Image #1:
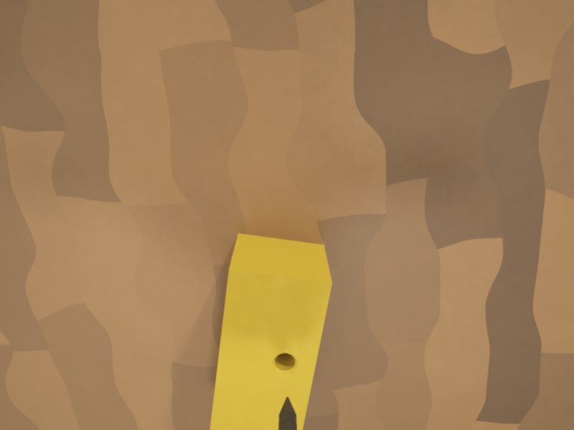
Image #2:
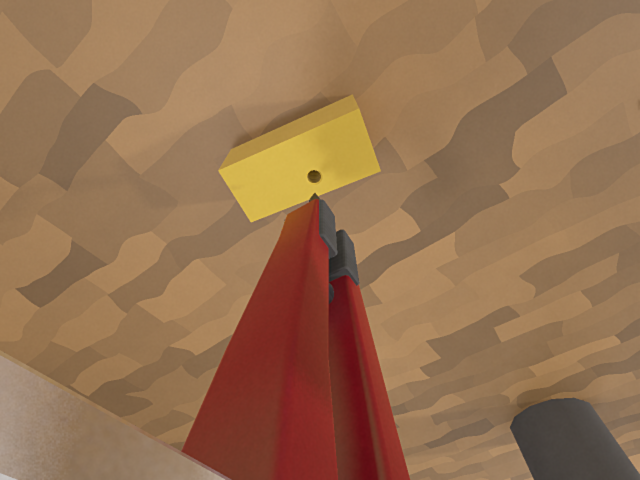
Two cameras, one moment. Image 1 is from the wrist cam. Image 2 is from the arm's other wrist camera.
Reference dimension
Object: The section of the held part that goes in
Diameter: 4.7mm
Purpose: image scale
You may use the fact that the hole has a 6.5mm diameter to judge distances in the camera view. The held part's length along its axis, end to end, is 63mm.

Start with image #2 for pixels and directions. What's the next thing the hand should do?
It's lined up and straight, so guide it straight in.
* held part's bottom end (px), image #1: (287, 397)
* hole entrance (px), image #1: (284, 363)
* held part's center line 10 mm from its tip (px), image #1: (287, 424)
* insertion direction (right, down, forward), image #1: [0.00, -0.34, 0.94]
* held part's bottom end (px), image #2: (314, 193)
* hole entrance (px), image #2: (314, 177)
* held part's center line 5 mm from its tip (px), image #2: (314, 198)
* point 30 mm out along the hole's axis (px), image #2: (314, 208)
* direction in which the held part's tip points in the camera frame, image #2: [-0.01, -0.56, 0.83]
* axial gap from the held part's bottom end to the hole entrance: 15 mm
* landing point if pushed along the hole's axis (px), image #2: (314, 178)
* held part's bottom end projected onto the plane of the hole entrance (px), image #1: (287, 363)

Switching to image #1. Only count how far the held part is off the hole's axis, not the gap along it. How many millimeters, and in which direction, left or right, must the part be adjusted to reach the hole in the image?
1 mm, left

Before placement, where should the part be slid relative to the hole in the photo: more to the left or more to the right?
It should be slid more to the left.

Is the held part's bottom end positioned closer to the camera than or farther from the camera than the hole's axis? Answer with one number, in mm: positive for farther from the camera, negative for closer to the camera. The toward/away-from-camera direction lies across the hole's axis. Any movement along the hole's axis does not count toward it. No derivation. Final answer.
0
